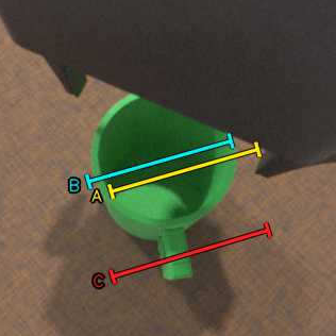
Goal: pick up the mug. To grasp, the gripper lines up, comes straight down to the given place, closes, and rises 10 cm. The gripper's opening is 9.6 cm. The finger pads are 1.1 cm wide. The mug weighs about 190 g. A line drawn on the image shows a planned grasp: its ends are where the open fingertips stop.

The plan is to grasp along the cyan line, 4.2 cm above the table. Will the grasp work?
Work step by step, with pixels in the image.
Open fingertips: [88, 181] and [230, 141]
Way in: clear.
The fingers overlap it by 3.4 cm from their tips.
Width at the pads: 7.6 cm
Once gripped, the pads press on it about 10° from head-on.
Weight: about 190 g
Center of mass: [159, 186], 1.4 cm horizontally from the middle of where it's gripped
The pads can hold that.
Answer: Yes
